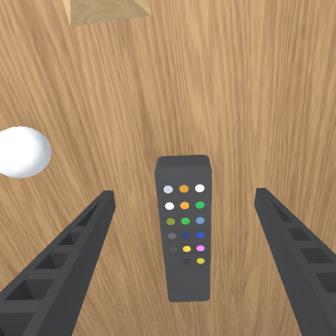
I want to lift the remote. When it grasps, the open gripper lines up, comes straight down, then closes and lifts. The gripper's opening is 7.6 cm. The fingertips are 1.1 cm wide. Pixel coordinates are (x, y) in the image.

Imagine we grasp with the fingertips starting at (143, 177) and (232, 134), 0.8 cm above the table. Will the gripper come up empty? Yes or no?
Yes
